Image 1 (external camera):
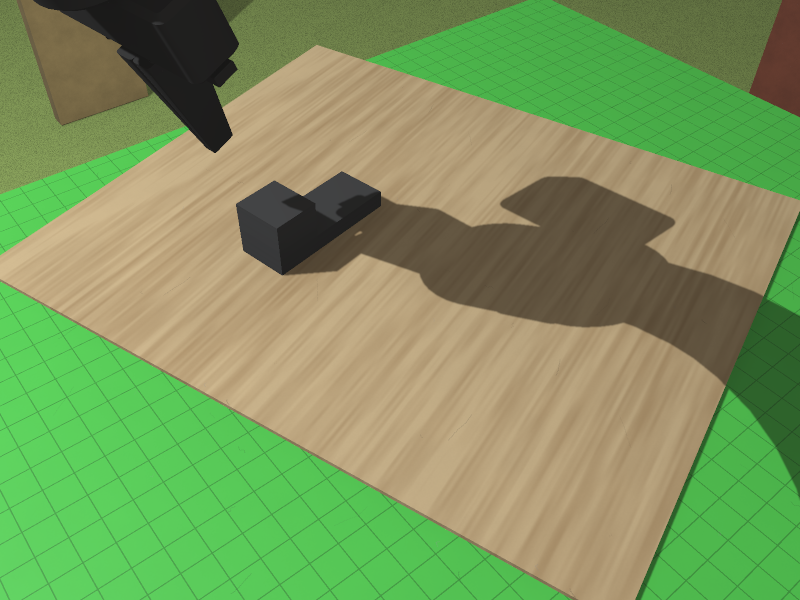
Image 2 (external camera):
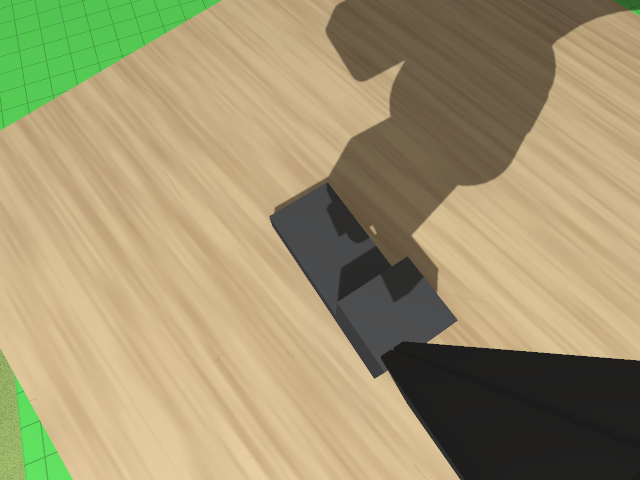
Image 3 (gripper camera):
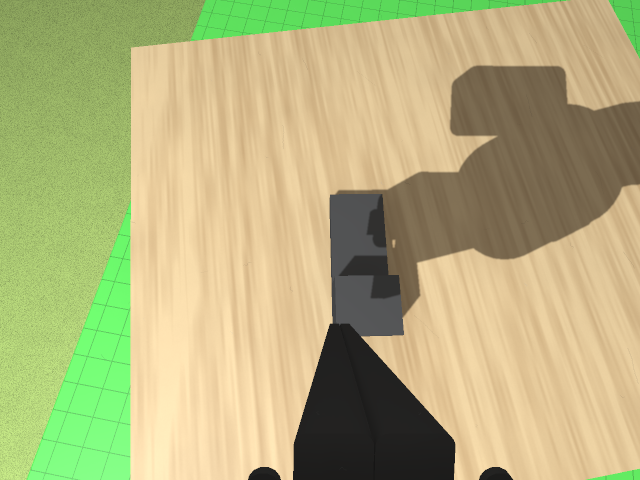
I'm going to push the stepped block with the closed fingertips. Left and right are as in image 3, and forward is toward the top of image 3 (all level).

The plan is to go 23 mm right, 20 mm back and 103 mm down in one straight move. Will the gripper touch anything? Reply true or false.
true
